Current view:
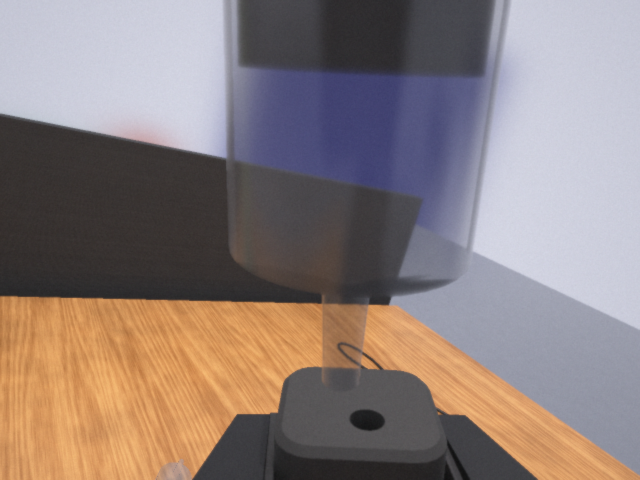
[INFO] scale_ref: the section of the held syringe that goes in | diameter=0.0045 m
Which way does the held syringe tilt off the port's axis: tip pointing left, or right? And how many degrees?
1.0 deg left

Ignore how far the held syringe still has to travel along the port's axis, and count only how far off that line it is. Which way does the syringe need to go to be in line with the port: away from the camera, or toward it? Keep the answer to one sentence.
It needs to go away from the camera.

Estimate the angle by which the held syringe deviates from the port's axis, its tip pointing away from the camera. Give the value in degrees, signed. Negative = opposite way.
5.3

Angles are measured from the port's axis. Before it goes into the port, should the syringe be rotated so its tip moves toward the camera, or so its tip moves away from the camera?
It should be rotated so its tip moves toward the camera.
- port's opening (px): (367, 419)
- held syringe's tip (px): (340, 380)
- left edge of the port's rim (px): (349, 418)
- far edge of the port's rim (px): (367, 409)
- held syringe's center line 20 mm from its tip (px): (352, 184)
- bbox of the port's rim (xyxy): [349, 409, 385, 430]
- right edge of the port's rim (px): (385, 421)
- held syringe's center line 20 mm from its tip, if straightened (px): (349, 180)
